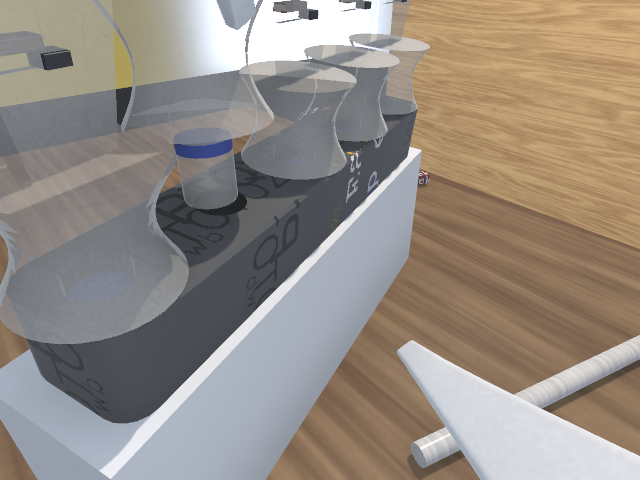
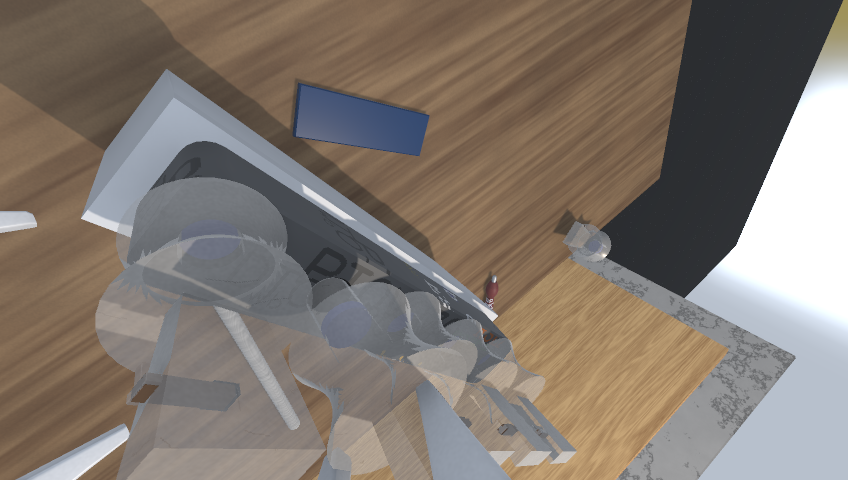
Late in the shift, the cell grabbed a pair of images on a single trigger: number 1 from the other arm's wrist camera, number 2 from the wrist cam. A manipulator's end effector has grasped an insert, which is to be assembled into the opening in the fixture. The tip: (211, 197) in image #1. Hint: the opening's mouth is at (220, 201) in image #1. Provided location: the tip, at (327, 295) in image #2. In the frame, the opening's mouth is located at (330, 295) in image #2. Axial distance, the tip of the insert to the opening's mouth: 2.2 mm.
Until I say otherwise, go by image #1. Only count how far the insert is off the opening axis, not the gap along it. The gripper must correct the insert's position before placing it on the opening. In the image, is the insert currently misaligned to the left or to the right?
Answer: To the left

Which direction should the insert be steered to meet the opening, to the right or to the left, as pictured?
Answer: It should be steered to the right.

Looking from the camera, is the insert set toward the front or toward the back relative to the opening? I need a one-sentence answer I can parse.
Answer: It is set toward the front.

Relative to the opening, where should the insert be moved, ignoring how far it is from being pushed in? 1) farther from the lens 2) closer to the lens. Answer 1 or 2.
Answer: 1
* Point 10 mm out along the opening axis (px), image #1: (218, 167)
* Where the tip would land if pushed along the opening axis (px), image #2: (325, 291)
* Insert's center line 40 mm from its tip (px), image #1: (185, 24)

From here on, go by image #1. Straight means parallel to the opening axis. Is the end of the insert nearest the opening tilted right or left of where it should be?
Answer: right

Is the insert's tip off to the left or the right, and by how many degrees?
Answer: The right, 4.3°
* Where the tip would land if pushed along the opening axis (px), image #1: (212, 205)
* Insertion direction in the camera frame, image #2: [-0.49, -0.53, 0.70]
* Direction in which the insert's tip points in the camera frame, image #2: [-0.55, -0.45, 0.70]

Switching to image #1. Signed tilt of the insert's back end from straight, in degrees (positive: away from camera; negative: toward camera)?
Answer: +4.1°

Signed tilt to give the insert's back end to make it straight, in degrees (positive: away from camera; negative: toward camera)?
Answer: -4.1°
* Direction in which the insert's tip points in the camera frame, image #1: [0.00, 0.85, 0.52]

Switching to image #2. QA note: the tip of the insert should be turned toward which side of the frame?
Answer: Right

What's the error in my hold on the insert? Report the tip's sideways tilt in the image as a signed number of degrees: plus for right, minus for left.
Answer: -5.2°
